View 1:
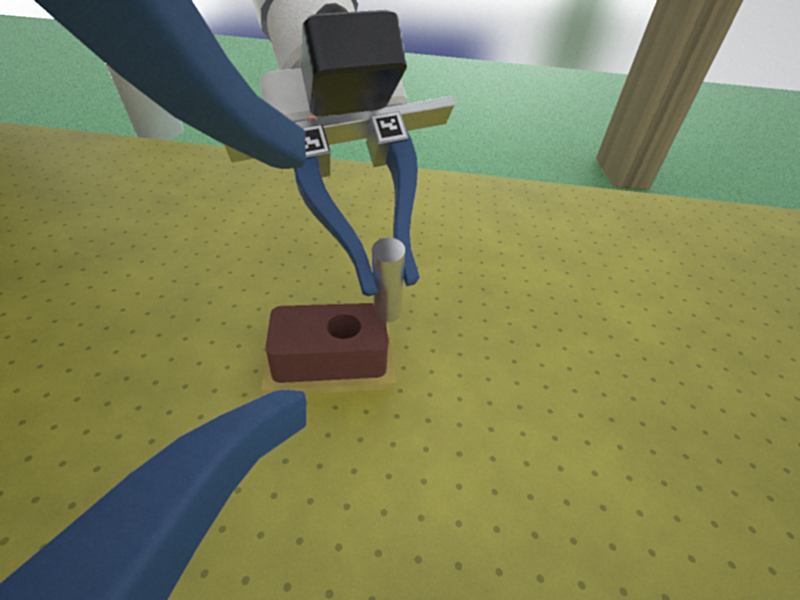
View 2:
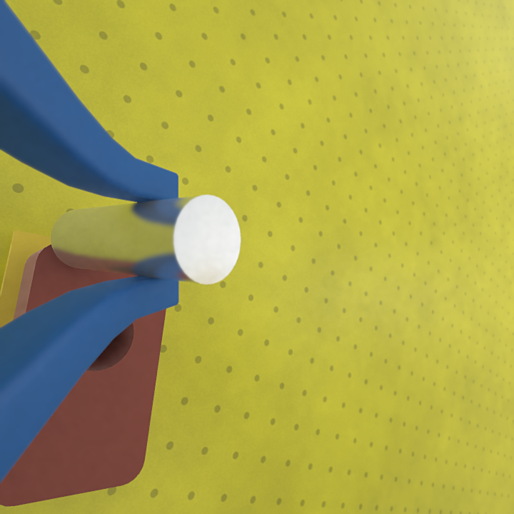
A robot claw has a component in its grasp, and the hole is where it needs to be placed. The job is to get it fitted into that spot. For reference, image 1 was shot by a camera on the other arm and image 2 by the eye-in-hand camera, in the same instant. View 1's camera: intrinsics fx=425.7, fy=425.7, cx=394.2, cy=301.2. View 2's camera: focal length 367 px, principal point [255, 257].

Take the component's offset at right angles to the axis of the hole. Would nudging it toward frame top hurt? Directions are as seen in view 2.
Yes
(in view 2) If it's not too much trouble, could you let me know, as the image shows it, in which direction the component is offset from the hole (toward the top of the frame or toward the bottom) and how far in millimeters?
Toward the top of the frame, 26.9 mm
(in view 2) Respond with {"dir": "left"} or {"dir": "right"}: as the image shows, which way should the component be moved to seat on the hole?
{"dir": "right"}
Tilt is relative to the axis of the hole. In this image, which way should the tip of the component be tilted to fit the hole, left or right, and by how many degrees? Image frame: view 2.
Right, 11.3 degrees
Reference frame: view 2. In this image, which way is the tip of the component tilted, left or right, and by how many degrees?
Left, 11.3 degrees
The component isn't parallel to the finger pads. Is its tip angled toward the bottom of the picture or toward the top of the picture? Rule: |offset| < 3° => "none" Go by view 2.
none
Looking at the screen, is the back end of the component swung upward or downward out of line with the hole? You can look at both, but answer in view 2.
downward
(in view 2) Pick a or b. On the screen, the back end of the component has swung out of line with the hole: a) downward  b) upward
a
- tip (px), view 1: [388, 310]
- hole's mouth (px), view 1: [343, 326]
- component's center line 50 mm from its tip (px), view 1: [388, 252]
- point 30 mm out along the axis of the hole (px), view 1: [342, 285]
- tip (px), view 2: [82, 238]
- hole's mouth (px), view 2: [99, 335]
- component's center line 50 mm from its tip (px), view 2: [202, 239]
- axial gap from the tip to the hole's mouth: 1.9 mm
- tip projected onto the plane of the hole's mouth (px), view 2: [80, 239]
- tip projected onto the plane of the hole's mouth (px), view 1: [387, 313]
